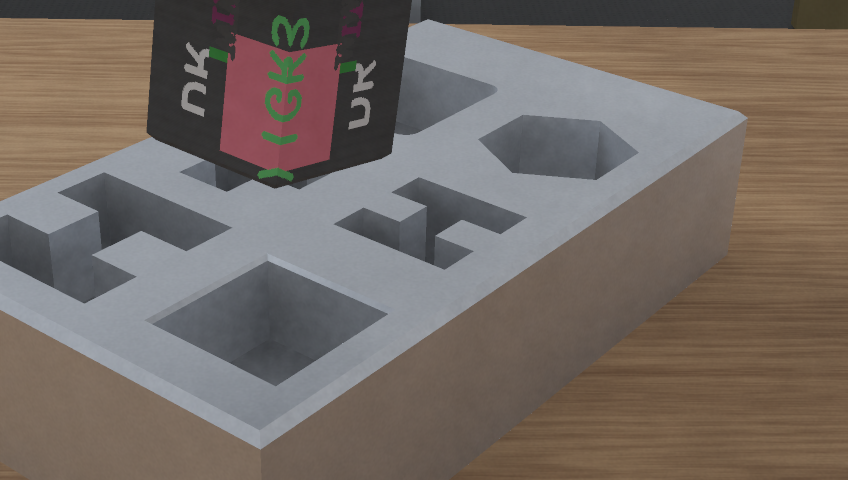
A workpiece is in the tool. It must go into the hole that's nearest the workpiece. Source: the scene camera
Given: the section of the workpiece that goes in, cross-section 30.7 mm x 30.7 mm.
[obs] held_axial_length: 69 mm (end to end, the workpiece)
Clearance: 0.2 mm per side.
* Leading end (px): (270, 149)
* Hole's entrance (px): (271, 314)
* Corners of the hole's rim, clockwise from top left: (151, 319), (267, 256), (388, 309), (275, 382)
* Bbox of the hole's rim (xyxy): [151, 256, 388, 382]
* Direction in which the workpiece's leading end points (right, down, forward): [-0.13, 0.92, 0.36]
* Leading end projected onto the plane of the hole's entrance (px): (274, 303)
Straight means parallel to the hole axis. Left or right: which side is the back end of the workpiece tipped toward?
Right
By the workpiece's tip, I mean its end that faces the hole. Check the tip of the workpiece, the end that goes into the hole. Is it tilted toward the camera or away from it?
Toward the camera
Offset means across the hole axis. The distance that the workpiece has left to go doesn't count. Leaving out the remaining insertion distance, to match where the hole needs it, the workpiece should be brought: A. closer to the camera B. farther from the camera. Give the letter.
A
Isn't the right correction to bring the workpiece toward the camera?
Yes
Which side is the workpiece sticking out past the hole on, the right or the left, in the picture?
right
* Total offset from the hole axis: 4.2 mm
